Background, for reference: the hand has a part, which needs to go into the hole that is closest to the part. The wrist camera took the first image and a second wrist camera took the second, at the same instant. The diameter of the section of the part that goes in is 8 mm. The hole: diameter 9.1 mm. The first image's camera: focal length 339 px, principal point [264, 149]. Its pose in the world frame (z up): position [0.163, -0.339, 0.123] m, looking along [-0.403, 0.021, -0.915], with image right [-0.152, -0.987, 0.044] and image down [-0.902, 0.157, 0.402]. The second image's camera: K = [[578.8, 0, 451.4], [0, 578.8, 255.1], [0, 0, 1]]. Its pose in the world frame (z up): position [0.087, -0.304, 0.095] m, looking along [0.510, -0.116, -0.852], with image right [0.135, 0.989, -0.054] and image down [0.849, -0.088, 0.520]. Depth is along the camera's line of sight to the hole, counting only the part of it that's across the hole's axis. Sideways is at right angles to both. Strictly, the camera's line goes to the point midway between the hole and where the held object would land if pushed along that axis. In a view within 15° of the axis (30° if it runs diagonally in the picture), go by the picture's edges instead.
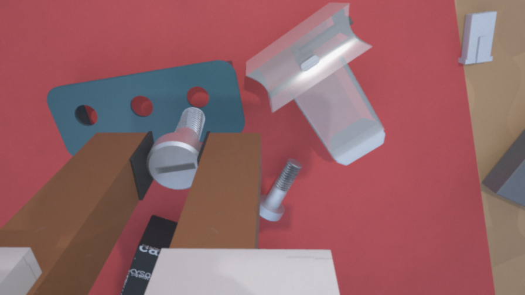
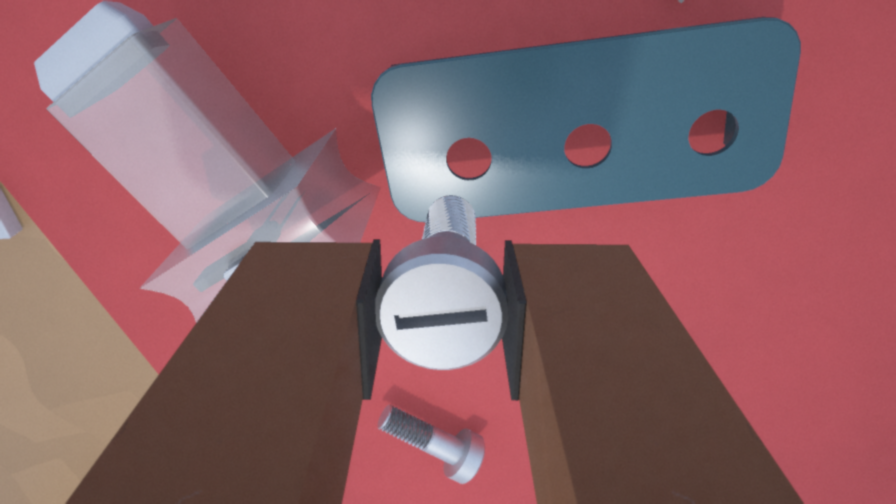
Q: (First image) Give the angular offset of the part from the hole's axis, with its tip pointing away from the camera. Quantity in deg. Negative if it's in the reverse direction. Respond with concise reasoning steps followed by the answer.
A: If it were straight, the part would be seen about 20° from end-on
It's seen about 27° from end-on
Its back end leans 27 - 20 = 7° further from the camera, so its tip points nearer to the camera
So: -7
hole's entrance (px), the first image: [197, 97]
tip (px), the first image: [193, 117]
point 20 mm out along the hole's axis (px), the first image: [190, 112]
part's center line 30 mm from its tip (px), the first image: [176, 165]
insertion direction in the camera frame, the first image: [-0.04, -0.40, 0.91]
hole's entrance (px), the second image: [468, 159]
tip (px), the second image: [451, 217]
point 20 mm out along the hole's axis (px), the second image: [465, 204]
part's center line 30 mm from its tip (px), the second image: [441, 312]
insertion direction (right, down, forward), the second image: [0.05, -0.52, 0.85]
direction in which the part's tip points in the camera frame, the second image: [0.04, -0.42, 0.91]
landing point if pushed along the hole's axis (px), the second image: [458, 158]
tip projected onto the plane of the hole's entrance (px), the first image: [202, 97]
